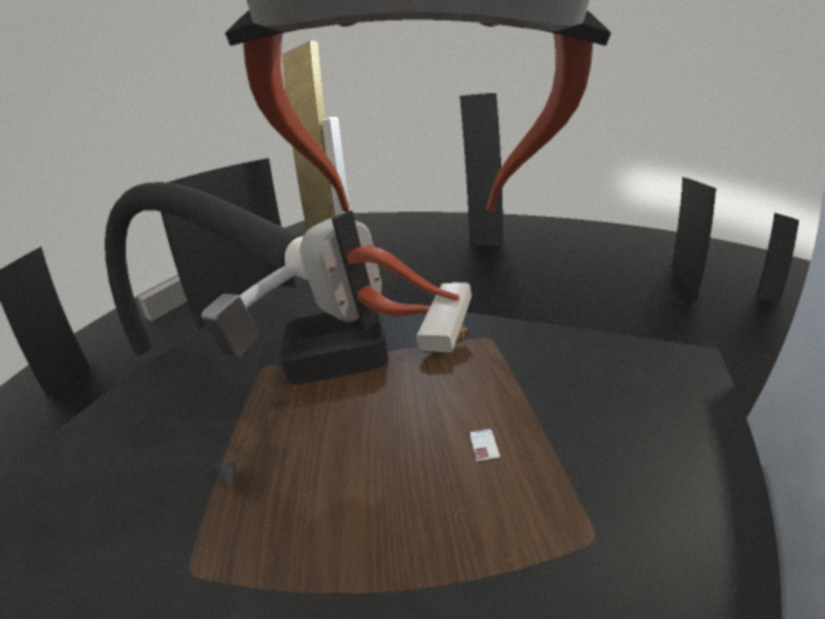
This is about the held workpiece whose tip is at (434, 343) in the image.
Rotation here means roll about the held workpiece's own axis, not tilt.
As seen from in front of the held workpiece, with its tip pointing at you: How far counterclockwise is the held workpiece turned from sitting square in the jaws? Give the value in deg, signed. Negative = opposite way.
5
